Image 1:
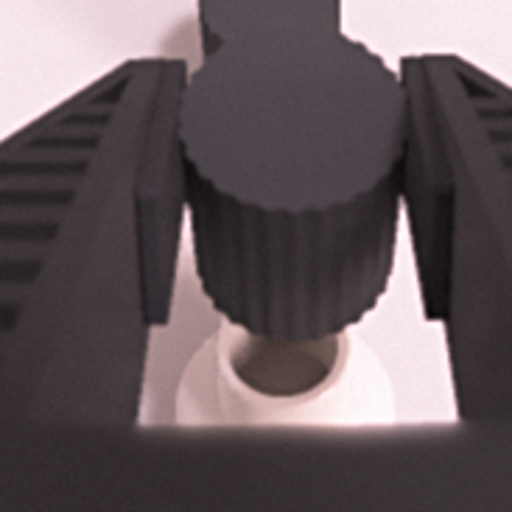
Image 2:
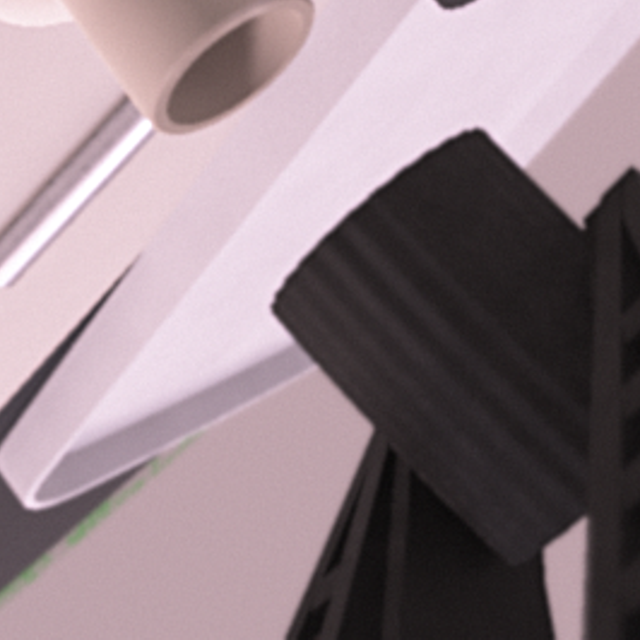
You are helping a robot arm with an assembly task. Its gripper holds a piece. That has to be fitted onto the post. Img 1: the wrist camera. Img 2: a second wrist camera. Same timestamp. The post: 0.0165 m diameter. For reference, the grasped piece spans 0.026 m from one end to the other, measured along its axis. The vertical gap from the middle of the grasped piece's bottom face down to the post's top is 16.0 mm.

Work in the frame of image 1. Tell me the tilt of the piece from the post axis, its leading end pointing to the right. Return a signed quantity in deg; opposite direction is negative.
-0.3

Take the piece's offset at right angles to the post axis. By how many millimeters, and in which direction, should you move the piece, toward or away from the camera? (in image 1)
3.7 mm toward the camera

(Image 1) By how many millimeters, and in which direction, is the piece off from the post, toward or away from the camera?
3.7 mm away from the camera

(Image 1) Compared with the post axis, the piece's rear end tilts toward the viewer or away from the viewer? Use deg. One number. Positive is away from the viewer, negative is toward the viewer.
1.2

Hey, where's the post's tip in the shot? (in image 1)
(282, 346)

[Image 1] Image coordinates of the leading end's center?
(294, 254)

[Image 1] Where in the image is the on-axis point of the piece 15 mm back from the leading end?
(294, 178)

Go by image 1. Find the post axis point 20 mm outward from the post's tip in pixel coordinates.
(279, 266)

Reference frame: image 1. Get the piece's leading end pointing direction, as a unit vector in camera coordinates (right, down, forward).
[0.01, 0.59, 0.81]

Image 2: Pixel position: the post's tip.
(236, 68)

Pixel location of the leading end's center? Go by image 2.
(379, 223)

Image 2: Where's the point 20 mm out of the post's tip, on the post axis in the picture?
(401, 260)

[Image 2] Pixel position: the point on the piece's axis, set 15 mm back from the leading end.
(513, 364)

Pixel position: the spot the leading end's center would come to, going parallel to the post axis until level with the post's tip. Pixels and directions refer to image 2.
(253, 77)

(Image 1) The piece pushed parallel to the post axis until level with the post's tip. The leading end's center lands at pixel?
(295, 318)
